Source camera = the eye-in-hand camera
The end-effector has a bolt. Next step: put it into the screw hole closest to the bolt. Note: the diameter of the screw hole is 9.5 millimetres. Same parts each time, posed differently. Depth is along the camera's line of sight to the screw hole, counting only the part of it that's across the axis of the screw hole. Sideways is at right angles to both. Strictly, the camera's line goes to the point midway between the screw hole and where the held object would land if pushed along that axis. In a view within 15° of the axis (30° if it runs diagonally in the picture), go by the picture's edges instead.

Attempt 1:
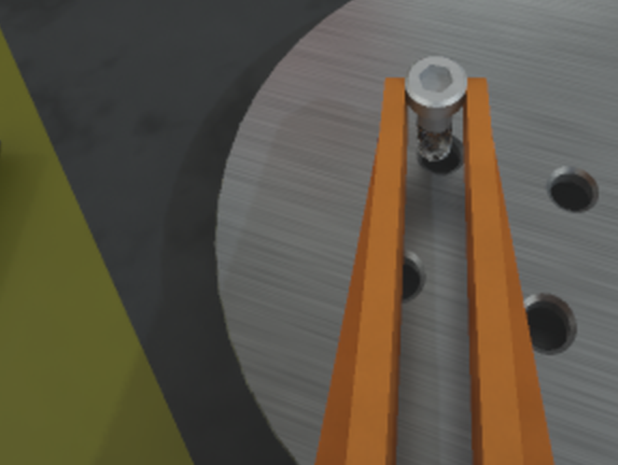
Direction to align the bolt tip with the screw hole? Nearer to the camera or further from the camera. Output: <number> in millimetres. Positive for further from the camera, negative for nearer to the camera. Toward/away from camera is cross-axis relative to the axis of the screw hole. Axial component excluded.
-0.7
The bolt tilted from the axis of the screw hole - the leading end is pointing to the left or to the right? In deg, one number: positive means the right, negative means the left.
0
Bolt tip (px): (434, 146)
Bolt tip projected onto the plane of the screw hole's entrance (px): (434, 150)

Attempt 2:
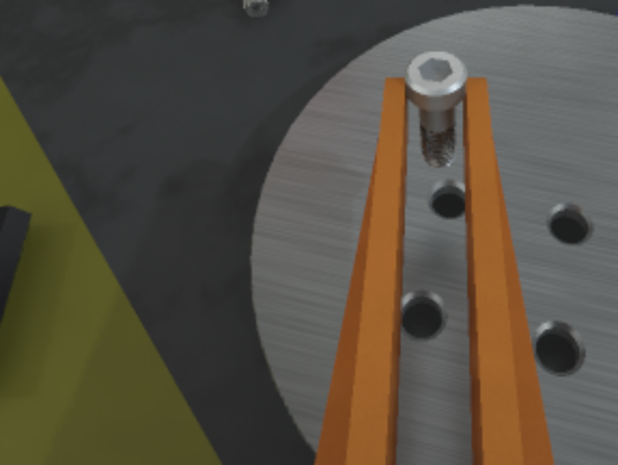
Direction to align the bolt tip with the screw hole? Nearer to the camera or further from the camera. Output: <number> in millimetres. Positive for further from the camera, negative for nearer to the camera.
2.0
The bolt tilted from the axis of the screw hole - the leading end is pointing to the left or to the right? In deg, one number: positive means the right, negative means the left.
2
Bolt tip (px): (439, 155)
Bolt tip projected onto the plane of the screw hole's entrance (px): (438, 205)

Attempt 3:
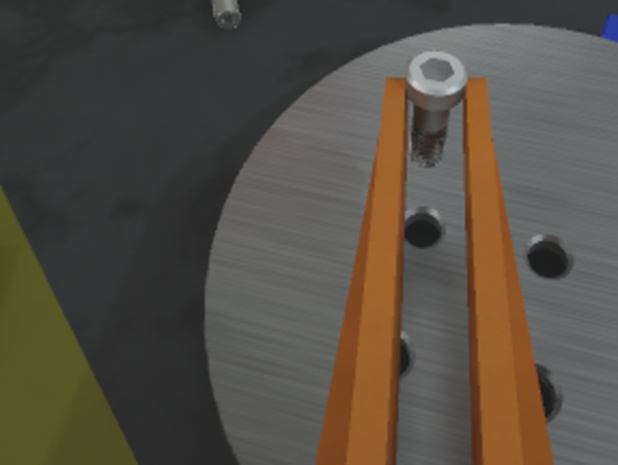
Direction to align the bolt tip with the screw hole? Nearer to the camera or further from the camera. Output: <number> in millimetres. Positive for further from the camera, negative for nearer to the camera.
-7.8
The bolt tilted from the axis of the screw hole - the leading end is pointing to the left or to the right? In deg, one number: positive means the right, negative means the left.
-3
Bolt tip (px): (426, 155)
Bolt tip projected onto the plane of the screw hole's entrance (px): (424, 199)

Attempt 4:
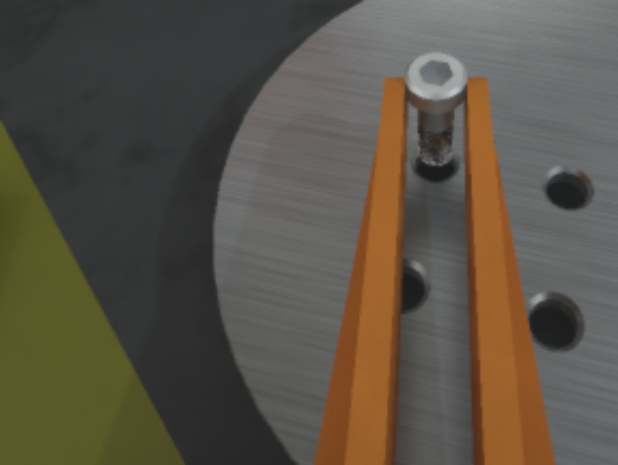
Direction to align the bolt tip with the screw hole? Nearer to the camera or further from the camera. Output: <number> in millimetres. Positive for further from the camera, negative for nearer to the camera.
0.0
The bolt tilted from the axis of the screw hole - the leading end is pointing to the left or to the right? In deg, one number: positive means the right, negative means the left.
0
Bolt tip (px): (435, 152)
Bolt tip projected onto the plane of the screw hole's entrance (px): (435, 161)

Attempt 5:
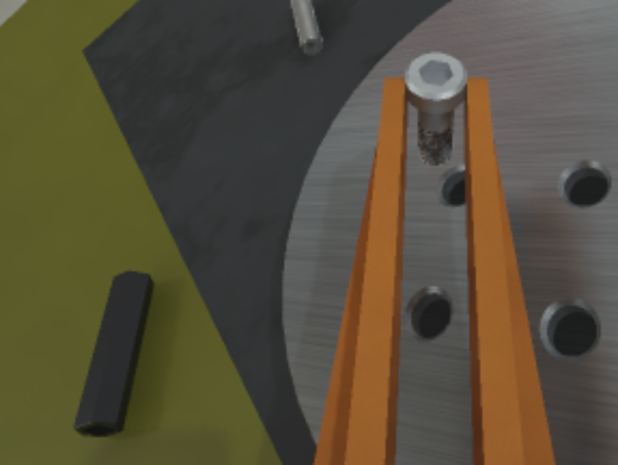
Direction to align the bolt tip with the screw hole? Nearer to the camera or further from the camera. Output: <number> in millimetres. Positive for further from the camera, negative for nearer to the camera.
-1.5
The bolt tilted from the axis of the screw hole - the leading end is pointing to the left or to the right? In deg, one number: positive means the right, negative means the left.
-21
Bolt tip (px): (435, 152)
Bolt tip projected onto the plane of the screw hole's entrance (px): (457, 179)
